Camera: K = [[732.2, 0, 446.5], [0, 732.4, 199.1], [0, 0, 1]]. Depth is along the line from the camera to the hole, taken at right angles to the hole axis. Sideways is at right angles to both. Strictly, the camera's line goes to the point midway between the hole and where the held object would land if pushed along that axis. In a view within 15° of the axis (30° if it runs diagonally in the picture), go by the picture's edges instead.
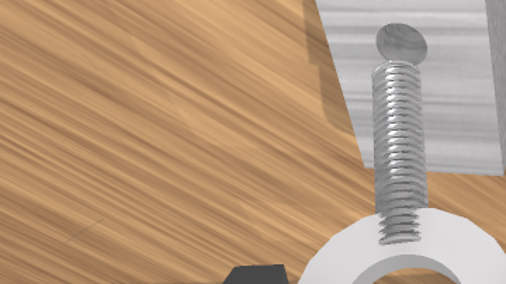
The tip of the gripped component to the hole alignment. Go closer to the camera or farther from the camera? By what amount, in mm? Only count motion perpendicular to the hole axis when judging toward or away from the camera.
Closer, 2 mm
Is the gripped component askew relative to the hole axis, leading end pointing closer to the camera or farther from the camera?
Closer
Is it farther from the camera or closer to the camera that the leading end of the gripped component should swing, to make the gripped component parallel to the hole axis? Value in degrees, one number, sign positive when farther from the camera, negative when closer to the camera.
+8
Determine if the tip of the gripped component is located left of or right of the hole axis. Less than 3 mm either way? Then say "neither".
neither
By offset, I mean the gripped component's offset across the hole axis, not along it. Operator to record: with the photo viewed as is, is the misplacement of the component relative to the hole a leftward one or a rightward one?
Rightward
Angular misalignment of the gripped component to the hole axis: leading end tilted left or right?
Left
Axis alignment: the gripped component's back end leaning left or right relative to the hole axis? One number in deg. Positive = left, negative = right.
-20
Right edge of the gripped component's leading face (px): (419,77)
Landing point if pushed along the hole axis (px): (402,58)
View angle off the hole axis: 39°
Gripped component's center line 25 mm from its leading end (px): (404,268)
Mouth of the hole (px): (401,45)
